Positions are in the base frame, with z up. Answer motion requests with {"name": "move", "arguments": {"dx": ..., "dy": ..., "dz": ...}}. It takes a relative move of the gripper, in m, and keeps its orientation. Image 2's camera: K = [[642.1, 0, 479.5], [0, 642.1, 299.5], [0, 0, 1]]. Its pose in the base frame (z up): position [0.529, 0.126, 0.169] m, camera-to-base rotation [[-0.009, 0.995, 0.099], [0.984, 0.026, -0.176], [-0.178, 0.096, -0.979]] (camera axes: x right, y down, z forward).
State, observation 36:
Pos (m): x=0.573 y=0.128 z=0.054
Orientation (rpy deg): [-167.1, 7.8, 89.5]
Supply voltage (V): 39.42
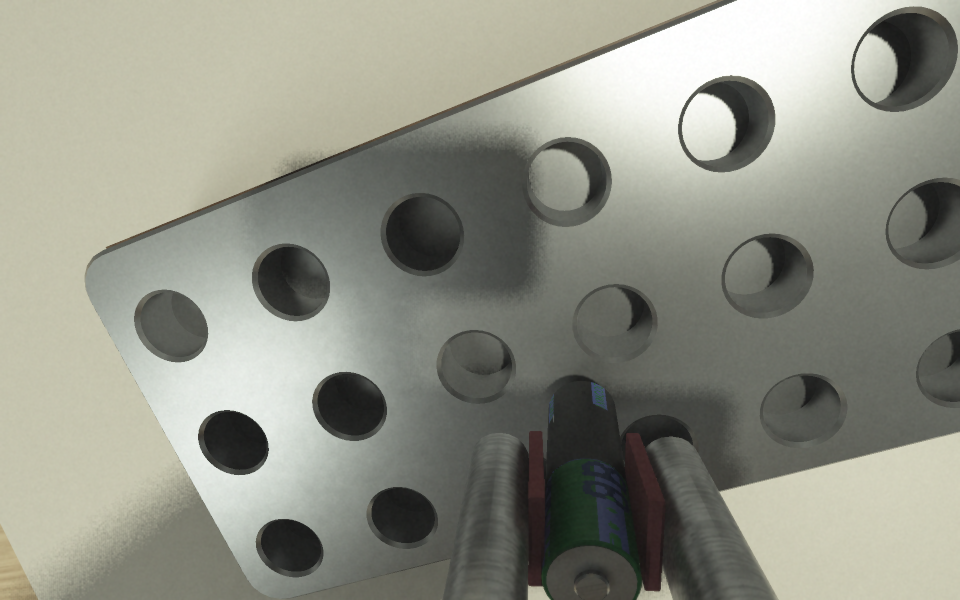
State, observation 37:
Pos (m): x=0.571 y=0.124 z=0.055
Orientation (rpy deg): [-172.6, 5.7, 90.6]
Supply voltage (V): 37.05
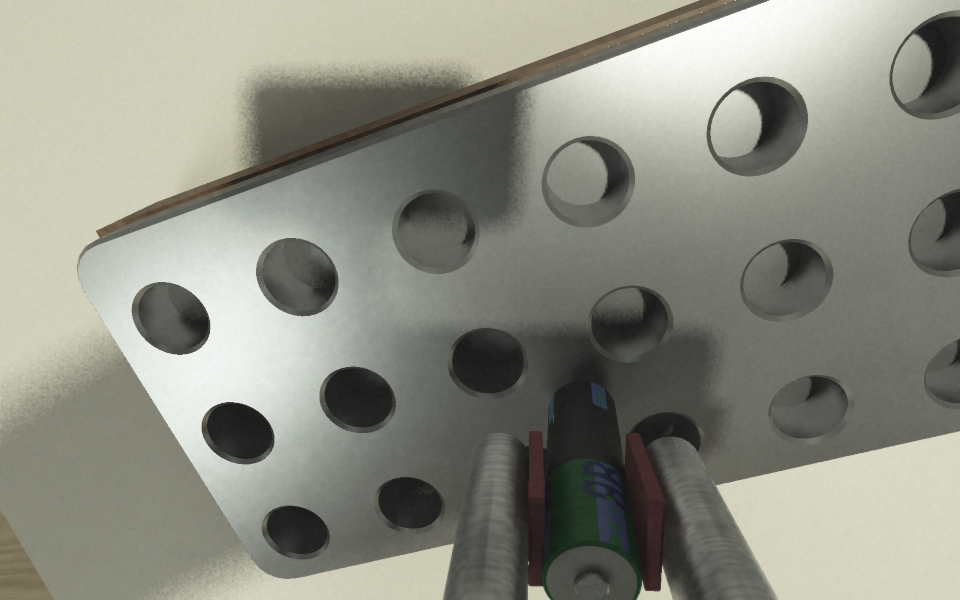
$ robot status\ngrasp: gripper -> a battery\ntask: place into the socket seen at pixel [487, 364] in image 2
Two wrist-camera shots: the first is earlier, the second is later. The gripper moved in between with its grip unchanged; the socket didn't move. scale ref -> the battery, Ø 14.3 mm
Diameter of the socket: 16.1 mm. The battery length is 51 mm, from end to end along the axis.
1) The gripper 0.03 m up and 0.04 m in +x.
{"name": "move", "arguments": {"dx": 0.040, "dy": 0.000, "dz": 0.030}}

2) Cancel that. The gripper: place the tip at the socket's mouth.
{"name": "move", "arguments": {"dx": -0.009, "dy": -0.021, "dz": -0.001}}
